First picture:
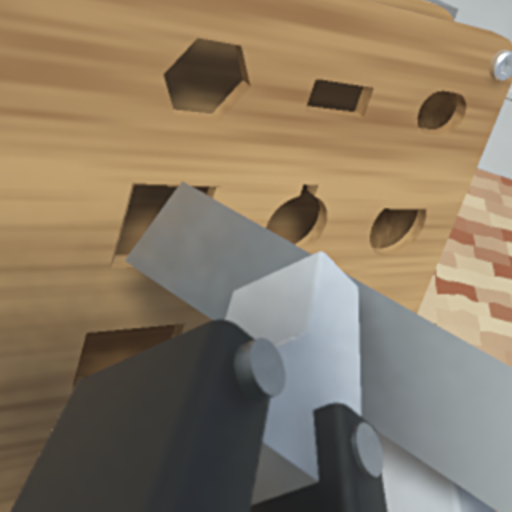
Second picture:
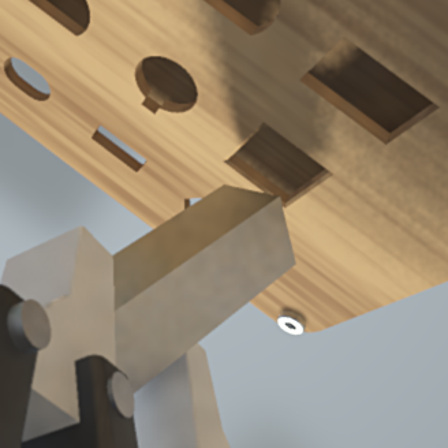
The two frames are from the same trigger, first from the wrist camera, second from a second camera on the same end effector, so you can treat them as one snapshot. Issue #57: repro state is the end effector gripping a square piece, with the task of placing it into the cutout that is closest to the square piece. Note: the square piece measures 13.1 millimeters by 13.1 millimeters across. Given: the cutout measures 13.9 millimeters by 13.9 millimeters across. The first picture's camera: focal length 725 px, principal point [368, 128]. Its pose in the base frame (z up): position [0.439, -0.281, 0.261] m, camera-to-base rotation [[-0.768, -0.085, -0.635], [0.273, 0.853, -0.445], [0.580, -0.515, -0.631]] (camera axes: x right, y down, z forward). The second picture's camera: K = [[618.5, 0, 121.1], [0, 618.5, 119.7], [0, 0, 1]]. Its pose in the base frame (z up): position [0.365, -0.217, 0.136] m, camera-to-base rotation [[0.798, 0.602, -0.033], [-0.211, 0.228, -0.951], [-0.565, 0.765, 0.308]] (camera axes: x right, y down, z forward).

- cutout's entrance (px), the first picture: [166, 226]
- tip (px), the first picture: [176, 236]
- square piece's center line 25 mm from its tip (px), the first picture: [309, 319]
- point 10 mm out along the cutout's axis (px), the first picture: [190, 260]
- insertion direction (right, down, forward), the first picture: [-0.55, -0.41, 0.72]
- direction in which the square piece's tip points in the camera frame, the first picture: [-0.81, -0.36, 0.45]
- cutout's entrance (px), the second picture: [275, 167]
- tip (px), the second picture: [259, 222]
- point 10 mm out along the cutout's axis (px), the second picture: [255, 205]
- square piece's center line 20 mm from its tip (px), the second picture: [177, 280]
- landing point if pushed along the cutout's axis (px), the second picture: [277, 186]
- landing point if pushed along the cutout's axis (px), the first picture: [154, 204]
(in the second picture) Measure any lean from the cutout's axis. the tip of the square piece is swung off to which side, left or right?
right
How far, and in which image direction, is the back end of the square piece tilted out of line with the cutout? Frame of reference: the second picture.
22° to the left
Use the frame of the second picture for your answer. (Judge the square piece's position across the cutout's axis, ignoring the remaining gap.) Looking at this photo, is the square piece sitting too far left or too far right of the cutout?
It's sitting too far right.
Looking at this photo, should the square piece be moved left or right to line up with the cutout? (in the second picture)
It should be moved left.
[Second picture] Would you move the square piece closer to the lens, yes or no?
Yes
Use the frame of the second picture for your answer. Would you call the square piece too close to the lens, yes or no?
No
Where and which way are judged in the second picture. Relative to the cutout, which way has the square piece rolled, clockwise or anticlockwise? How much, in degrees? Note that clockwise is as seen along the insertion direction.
35 degrees clockwise
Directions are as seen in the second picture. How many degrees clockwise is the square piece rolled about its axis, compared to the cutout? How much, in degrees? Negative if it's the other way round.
35
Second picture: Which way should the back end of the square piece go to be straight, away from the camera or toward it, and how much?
Away from the camera, 3 degrees.
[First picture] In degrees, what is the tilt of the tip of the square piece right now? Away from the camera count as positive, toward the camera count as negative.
-12°
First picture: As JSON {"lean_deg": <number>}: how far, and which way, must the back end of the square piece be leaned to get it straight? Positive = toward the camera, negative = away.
{"lean_deg": 12}
